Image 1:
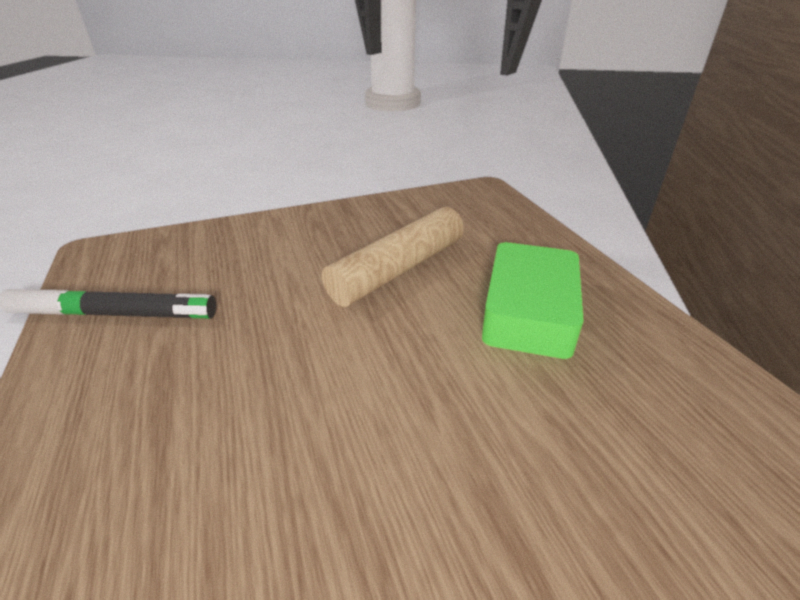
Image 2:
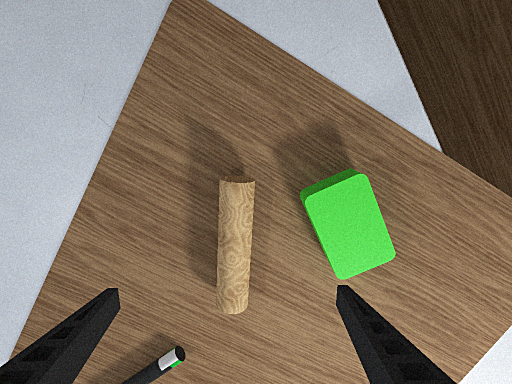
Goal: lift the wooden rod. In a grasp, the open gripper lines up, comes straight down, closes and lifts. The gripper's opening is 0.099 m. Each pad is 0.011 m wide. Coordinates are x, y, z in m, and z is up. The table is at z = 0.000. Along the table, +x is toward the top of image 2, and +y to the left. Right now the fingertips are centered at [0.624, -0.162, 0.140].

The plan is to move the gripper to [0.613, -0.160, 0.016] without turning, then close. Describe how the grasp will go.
It's held firmly, and lifts cleanly.
